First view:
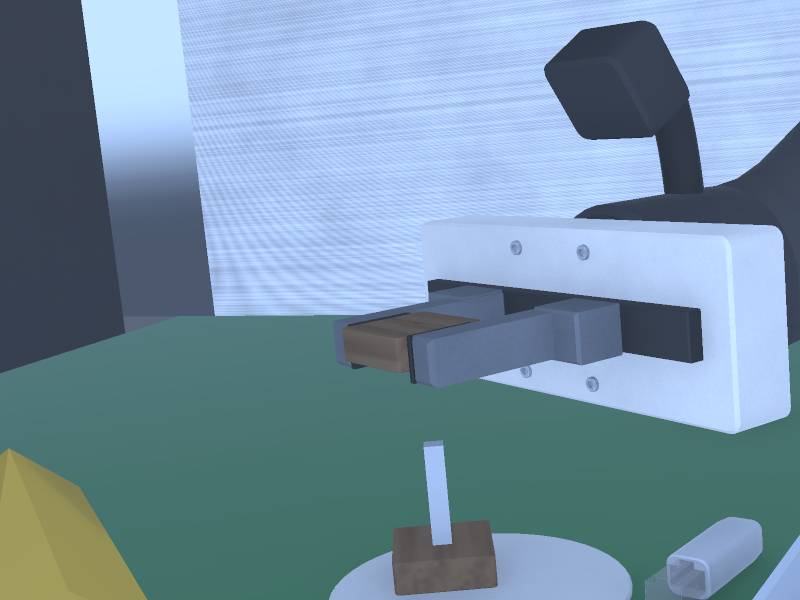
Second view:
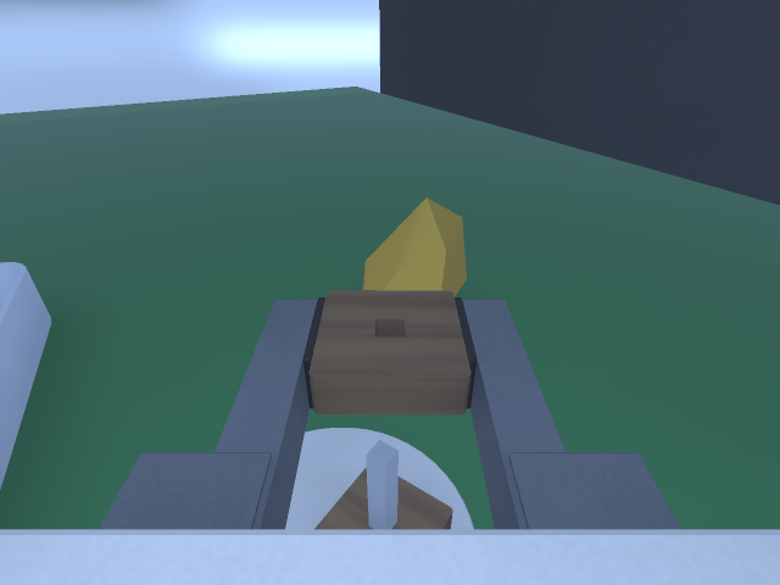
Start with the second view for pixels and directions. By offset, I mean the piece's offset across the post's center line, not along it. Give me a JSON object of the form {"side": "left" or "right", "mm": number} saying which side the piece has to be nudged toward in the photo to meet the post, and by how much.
{"side": "left", "mm": 2.1}
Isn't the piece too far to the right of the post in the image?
Yes
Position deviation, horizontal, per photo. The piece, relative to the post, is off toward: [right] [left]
Right
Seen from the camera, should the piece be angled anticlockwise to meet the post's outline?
No
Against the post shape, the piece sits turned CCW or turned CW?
CCW
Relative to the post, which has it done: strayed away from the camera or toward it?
away
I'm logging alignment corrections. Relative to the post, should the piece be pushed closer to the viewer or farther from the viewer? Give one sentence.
It should be pushed closer to the viewer.
